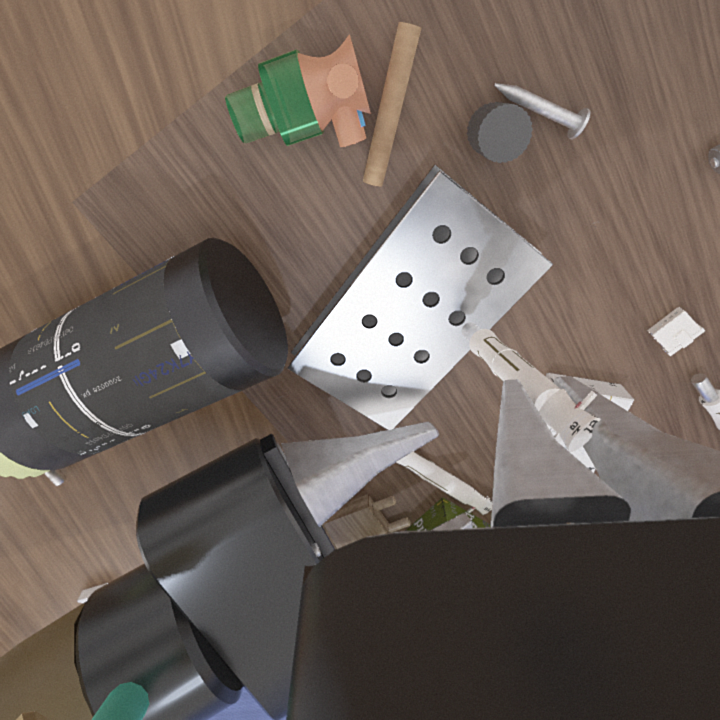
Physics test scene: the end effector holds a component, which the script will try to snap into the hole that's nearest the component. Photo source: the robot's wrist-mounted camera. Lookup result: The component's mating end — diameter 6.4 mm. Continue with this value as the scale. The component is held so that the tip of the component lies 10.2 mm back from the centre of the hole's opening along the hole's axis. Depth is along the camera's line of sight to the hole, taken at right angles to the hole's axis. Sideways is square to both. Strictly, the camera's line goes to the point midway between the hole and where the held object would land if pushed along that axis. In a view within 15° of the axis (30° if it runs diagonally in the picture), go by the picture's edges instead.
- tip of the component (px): [469, 329]
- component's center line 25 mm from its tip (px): [494, 353]
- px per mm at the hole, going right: 2.5
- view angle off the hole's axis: 27°
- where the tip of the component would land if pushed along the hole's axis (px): [464, 318]
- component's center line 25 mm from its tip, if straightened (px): [483, 362]
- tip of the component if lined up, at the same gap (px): [461, 329]
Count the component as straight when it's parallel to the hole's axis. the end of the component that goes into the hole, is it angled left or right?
left
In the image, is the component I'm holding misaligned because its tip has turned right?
No
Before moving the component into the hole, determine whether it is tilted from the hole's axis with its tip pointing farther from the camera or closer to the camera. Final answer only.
farther
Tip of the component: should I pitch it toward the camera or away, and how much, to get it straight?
Toward, 3°
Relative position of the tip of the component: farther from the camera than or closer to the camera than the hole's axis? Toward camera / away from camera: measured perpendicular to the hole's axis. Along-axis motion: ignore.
farther
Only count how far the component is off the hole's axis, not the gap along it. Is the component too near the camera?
No
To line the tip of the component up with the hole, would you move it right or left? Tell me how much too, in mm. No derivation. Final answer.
2.6 mm left
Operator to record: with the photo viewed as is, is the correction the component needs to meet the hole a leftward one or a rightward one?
Leftward
